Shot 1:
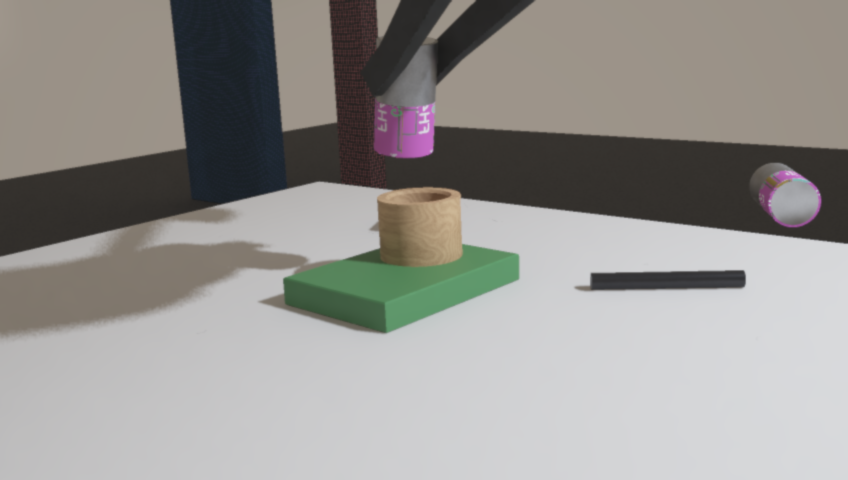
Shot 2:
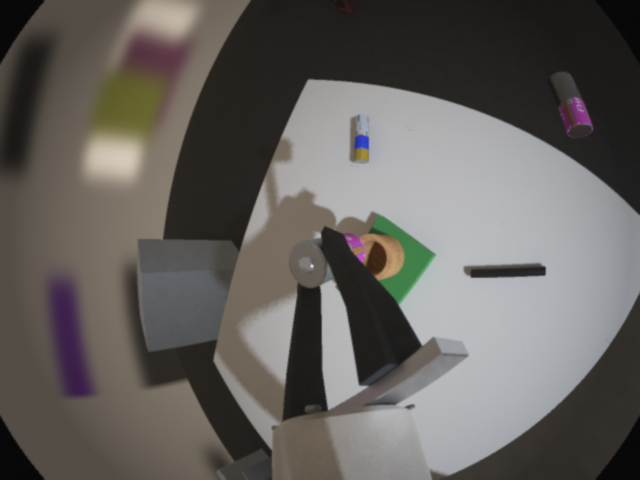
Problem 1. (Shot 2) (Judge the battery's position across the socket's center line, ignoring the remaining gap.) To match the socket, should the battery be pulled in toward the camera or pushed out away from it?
Pulled in
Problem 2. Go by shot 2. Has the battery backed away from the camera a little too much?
Yes
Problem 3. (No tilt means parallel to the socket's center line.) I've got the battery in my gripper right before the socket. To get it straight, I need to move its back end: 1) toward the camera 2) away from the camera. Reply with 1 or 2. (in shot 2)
2
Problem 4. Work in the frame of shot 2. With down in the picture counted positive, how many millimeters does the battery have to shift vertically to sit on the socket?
7.5 mm
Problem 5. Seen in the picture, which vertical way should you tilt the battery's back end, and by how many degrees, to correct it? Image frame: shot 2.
Up, 8°
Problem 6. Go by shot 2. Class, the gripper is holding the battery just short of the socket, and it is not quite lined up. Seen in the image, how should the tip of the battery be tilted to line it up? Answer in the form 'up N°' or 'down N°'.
down 8°
